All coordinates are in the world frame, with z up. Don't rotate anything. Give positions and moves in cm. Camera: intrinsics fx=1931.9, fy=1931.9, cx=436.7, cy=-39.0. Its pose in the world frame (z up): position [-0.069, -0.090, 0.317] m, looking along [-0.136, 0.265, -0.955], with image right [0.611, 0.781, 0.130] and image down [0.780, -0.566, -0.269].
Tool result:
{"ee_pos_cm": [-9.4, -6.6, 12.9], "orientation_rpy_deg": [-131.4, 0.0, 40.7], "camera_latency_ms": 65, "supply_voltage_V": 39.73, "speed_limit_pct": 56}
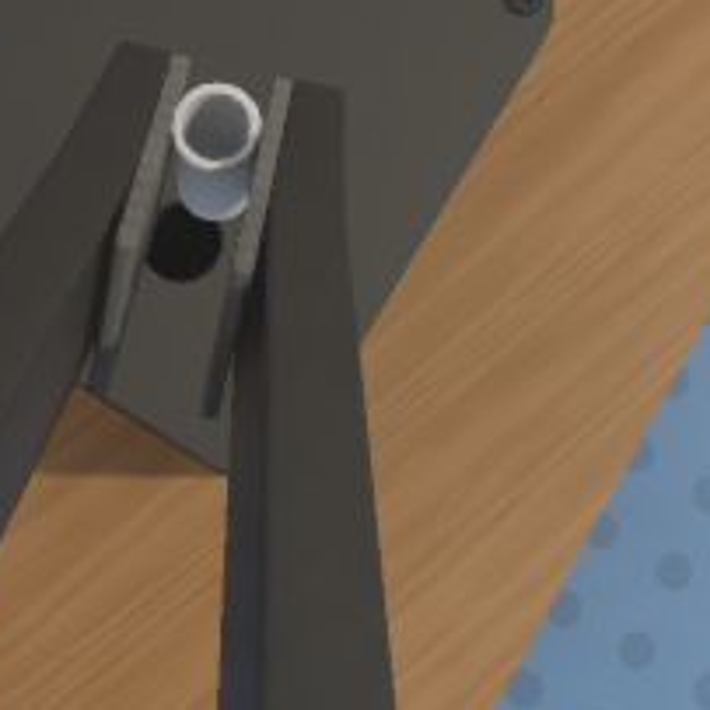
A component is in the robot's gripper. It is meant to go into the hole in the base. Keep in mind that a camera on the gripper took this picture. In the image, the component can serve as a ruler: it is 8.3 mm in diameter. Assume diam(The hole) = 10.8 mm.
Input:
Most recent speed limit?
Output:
56%

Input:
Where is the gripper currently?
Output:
[-9.4, -6.6, 12.9]
